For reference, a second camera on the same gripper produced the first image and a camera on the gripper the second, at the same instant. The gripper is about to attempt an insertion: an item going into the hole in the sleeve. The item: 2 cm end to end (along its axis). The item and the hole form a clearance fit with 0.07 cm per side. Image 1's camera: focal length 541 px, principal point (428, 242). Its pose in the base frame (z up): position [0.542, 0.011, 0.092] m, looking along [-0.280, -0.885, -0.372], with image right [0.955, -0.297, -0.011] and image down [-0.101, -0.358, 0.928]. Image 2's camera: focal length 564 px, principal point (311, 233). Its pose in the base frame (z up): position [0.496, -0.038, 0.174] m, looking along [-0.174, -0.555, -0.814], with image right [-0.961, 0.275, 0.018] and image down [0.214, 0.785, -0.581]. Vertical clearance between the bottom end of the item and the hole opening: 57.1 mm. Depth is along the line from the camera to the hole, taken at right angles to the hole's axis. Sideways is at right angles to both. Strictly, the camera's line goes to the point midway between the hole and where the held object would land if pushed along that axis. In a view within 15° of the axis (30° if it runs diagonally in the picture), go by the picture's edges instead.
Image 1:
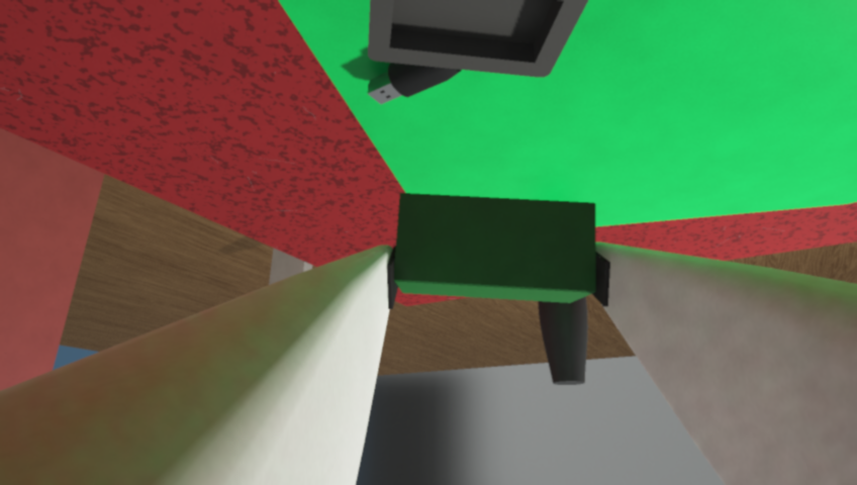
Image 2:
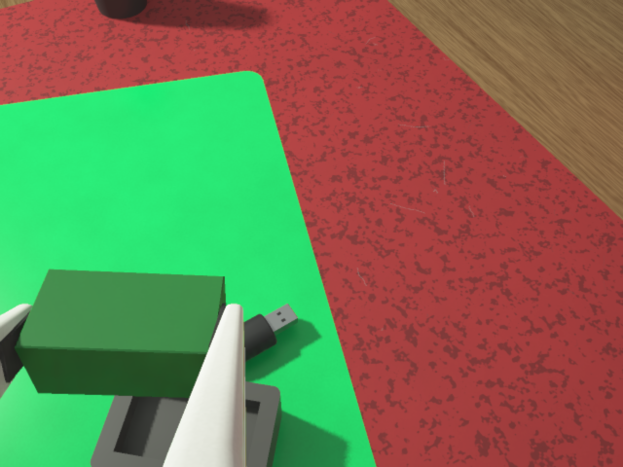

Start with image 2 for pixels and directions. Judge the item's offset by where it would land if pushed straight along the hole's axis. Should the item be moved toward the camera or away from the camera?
toward the camera

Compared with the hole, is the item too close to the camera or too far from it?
Too far

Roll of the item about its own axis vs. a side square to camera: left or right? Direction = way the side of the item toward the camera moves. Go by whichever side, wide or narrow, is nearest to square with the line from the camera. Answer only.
left

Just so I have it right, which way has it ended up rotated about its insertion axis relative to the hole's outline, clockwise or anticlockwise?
Anticlockwise

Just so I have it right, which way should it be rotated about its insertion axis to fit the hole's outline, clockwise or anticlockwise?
Clockwise

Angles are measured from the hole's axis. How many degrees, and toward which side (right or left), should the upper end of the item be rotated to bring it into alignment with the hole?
8° to the left

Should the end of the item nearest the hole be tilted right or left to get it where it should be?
right

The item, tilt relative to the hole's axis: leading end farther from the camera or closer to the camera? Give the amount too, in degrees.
7 degrees closer

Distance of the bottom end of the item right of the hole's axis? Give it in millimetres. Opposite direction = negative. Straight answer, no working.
-2.9

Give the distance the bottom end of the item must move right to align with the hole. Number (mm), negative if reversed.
2.9

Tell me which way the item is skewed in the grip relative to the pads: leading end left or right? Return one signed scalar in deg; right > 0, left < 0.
-4

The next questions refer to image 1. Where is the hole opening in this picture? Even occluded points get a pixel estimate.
(471, 25)

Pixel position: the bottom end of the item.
(492, 210)

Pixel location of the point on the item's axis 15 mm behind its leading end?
(490, 271)

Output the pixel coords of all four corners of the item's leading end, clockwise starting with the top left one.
(399, 192), (595, 202), (571, 226), (407, 218)

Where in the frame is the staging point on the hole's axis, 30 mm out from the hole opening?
(474, 115)

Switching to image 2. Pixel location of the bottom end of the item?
(138, 356)

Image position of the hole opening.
(188, 425)

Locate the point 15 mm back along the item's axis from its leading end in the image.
(130, 321)

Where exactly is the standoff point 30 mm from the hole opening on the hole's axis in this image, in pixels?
(172, 395)

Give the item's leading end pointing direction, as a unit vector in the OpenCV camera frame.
[-0.07, 0.71, 0.70]

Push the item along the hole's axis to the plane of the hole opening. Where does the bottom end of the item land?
(177, 423)

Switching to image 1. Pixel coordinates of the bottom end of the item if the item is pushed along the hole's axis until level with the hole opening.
(485, 27)
